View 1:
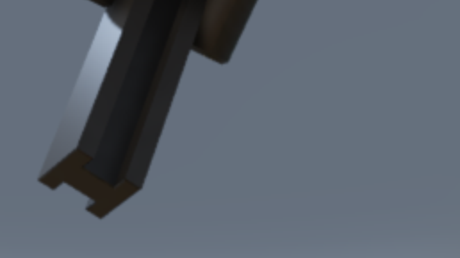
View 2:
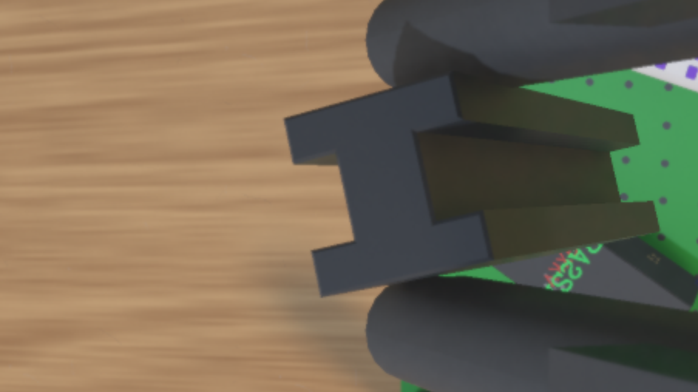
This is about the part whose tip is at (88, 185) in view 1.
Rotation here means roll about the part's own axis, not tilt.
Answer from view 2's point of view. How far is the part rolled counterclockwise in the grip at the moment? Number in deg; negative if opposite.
13

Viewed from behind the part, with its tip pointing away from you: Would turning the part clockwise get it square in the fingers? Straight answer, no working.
yes

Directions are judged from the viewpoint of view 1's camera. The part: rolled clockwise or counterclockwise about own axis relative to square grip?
clockwise
